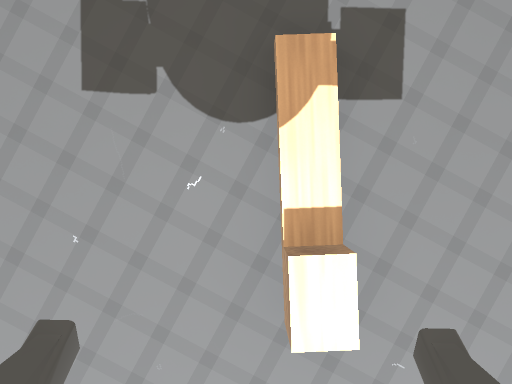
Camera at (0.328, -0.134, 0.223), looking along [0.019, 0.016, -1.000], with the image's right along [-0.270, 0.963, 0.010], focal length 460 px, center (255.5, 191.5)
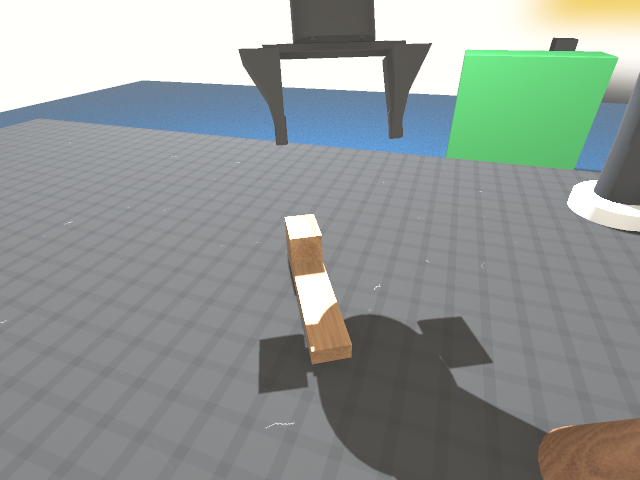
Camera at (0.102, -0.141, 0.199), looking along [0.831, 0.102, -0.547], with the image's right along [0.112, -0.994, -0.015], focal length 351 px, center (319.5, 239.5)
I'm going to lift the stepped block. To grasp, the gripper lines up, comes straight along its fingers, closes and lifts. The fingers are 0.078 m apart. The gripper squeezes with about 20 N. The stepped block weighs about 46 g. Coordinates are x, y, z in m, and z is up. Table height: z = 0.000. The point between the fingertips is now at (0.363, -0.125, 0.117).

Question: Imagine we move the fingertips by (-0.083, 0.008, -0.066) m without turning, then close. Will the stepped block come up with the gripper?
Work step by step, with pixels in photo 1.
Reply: Open fingertips: (225, 67) and (435, 72)
Their height above the table: 0.052 m
Way in: clear.
Between the pads: nothing. They close 0.041 m short of it.
Answer: No

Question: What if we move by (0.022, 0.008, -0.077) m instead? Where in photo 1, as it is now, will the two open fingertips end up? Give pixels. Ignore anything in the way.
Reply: (156, 327) and (351, 332)

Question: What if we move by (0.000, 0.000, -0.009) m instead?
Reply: (92, 322) and (401, 329)
